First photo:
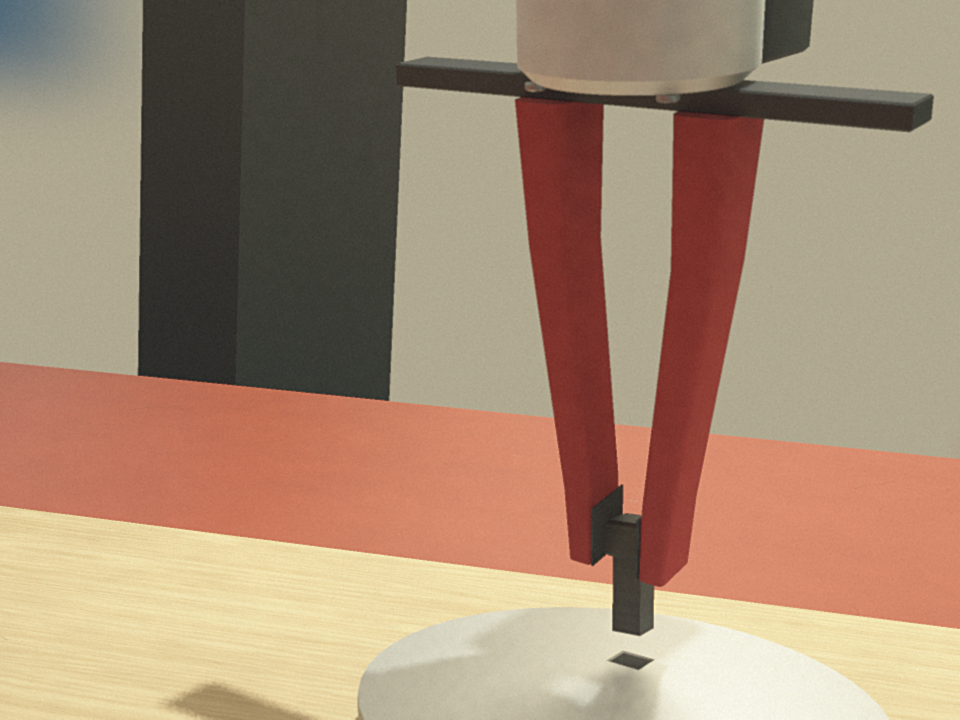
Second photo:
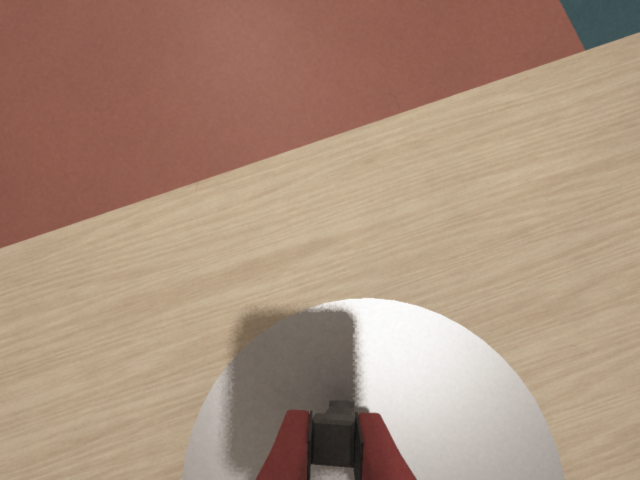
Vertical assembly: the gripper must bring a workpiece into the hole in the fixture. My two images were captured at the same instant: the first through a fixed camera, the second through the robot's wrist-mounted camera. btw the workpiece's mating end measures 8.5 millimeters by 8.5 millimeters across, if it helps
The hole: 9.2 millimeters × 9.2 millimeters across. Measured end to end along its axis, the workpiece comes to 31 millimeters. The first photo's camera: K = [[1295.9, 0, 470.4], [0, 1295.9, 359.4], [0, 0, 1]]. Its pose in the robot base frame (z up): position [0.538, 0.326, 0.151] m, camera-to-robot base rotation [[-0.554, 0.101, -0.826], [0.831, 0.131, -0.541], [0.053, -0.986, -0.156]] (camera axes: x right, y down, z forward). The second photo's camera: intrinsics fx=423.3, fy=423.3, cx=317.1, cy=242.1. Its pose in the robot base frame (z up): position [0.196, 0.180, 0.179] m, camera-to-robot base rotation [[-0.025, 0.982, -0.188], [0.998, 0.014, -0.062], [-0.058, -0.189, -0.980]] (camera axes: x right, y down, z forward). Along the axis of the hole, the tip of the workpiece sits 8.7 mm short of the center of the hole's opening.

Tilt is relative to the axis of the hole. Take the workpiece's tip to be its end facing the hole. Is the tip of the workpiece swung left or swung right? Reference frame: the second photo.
It's swung right.
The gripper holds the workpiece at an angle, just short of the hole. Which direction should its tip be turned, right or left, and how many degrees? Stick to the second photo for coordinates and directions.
Left, 4.5 degrees
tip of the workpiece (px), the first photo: (633, 629)
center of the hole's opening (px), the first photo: (630, 660)
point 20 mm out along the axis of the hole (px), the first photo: (636, 590)
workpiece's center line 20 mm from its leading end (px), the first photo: (633, 558)
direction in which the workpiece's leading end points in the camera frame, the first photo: [0.00, 0.99, 0.10]
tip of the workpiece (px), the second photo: (341, 420)
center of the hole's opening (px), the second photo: (341, 414)
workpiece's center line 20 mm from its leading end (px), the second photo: (335, 434)
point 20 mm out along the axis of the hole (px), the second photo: (341, 428)
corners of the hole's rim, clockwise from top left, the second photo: (329, 401), (354, 402), (353, 428), (328, 427)
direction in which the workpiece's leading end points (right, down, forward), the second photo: [0.14, 0.20, 0.97]
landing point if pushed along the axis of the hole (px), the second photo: (341, 414)
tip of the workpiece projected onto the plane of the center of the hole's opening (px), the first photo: (630, 660)
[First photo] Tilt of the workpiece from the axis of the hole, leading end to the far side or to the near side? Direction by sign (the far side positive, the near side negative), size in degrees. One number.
-2.6
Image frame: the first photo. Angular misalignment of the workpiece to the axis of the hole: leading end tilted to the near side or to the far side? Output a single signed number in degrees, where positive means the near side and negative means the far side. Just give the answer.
+2.6
